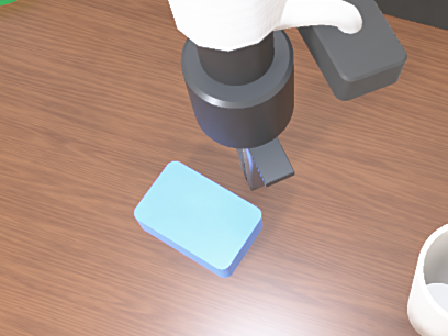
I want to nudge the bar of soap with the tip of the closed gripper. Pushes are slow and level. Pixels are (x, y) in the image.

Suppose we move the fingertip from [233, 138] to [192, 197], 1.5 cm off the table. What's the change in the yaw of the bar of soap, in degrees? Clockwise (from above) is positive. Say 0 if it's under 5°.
-18

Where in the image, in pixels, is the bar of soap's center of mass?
[199, 219]
